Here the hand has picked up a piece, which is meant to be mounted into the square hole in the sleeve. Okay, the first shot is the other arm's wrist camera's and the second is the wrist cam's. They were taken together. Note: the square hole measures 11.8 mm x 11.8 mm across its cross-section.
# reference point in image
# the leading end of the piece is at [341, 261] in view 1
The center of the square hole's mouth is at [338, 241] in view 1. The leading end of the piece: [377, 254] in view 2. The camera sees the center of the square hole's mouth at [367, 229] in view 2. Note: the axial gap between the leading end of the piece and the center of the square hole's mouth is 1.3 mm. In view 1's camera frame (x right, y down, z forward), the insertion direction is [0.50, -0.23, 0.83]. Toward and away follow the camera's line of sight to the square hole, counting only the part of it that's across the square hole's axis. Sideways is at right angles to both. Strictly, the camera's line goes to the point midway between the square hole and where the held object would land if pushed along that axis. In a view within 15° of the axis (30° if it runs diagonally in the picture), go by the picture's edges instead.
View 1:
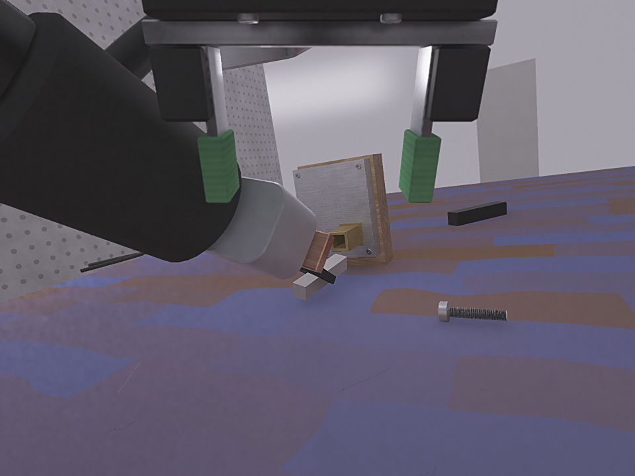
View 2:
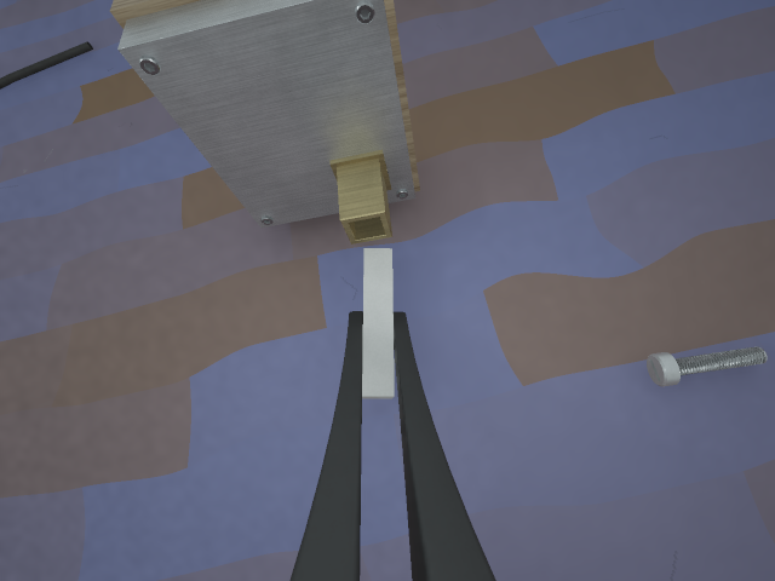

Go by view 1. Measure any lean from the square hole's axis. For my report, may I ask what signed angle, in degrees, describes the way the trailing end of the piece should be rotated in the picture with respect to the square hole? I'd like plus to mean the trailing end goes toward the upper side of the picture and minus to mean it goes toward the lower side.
+2°

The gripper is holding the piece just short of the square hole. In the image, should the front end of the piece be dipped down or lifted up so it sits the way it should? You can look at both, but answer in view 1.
down

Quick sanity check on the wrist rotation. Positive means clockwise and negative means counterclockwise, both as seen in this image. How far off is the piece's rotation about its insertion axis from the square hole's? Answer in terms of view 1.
13°

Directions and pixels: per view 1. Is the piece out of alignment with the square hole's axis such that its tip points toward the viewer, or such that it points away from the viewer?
toward

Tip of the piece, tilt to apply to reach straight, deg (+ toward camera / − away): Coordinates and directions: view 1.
-8°
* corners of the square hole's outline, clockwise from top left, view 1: [331, 235], [344, 234], [345, 248], [333, 248]
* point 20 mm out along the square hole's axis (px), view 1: [327, 248]
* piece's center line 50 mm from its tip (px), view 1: [305, 287]
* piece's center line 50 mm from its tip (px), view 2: [377, 377]
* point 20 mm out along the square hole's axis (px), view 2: [372, 275]
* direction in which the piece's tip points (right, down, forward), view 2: [-0.01, -0.95, 0.33]
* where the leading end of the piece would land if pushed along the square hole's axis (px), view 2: [377, 251]
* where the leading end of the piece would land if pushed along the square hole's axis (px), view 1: [341, 260]

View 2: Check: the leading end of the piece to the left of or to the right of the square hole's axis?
right

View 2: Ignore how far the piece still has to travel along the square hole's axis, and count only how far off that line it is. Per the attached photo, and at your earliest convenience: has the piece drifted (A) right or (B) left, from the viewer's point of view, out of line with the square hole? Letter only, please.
A

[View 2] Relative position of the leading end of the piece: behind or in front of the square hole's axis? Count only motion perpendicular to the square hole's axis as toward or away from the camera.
behind

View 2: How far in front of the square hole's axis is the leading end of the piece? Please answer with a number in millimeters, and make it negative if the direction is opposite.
-16.2
